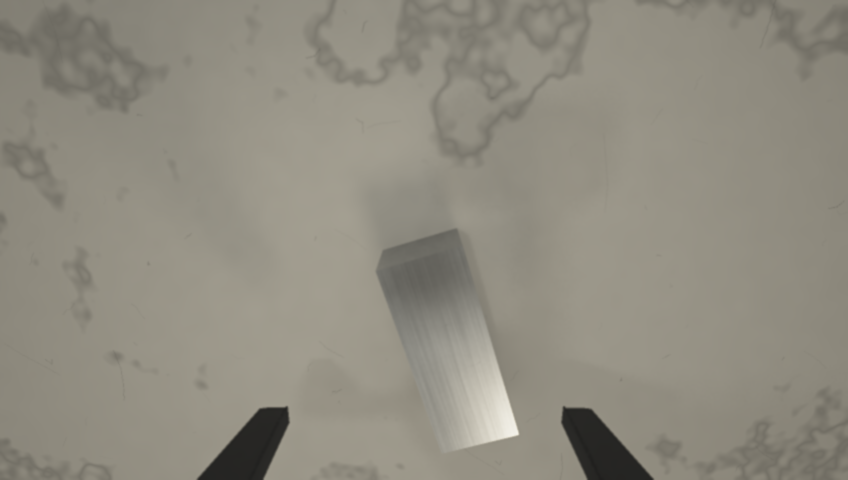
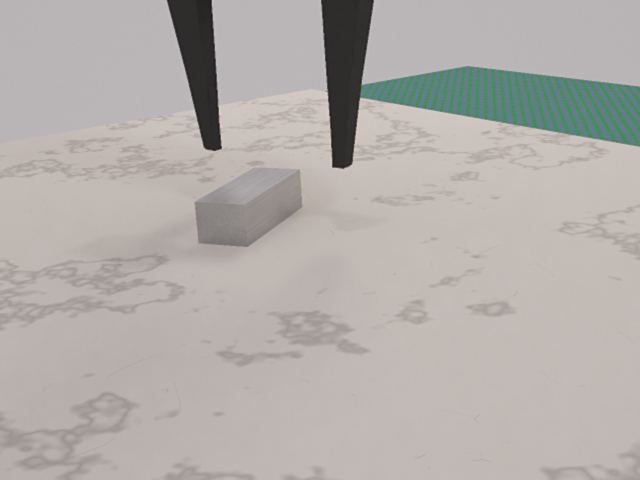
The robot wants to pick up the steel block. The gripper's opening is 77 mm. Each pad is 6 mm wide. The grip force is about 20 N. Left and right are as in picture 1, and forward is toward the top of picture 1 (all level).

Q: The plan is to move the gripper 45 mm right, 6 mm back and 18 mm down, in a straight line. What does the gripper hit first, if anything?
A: The steel block

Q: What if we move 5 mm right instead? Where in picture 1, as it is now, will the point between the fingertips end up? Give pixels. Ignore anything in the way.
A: [443, 414]
